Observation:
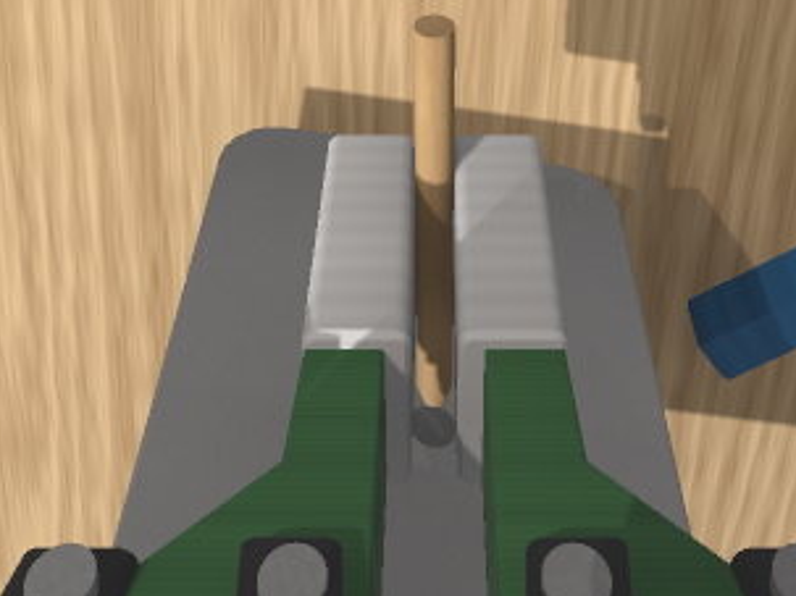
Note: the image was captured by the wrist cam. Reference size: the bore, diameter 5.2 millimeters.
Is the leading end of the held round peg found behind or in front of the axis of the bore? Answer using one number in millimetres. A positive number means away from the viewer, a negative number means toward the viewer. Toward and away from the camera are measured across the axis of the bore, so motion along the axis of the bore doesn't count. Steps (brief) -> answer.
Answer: Tip at x=434, y=397, bore at x=433, y=425
Gap along the axis ≈ 1.5 mm
Pushed straight in, it lands at x=432, y=407
Its miss has a component of 17.5 px away from the viewer
Scale that way ≈ 7.97 px/mm
Offset = 17.5 / 7.97 = 2.2 mm
=> 2.2
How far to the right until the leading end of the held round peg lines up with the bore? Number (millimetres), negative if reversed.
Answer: 0.6
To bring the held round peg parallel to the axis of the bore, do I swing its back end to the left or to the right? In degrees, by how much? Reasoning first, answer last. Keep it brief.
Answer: Tip at x=434, y=397
30 mm back along its center line: x=434, y=179
If it were straight, that would be at x=483, y=185
The difference has a component of 48.8 px to the left
At about 9.87 px/mm, that's 48.8 / 9.87 = 4.9 mm
Its back end leans asin(4.9 / 30) = 9° that way, so its tip points to the right
=> Right, 9°
